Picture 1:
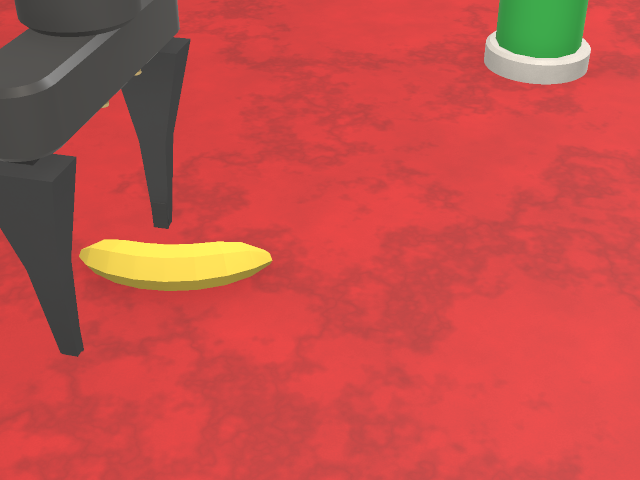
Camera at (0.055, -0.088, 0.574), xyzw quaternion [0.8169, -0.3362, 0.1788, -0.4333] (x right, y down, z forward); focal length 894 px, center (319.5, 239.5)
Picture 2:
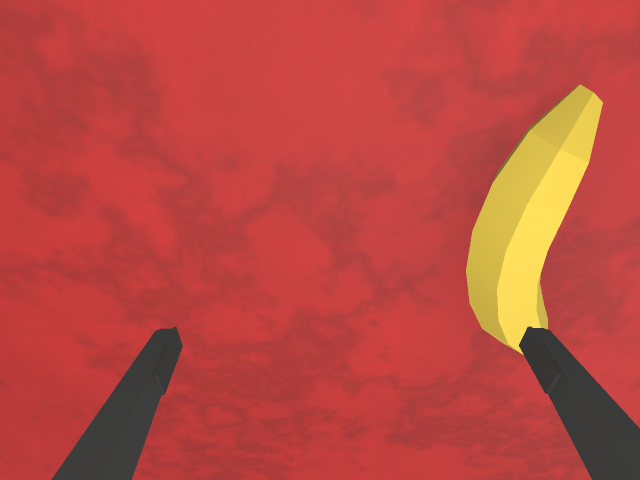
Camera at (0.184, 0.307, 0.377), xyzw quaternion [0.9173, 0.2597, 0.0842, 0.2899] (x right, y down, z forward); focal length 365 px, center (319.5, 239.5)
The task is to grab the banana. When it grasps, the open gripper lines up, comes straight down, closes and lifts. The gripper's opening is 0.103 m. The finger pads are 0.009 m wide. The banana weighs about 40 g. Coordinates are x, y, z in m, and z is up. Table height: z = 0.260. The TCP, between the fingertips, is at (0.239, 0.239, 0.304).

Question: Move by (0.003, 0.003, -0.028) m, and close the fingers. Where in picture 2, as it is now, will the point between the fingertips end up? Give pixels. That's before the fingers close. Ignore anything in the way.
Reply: (357, 271)

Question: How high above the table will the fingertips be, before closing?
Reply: 0.015 m

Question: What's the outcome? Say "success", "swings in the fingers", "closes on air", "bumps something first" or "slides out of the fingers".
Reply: bumps something first

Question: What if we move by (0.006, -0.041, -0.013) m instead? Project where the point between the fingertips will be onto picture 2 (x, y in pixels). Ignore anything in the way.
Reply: (302, 375)
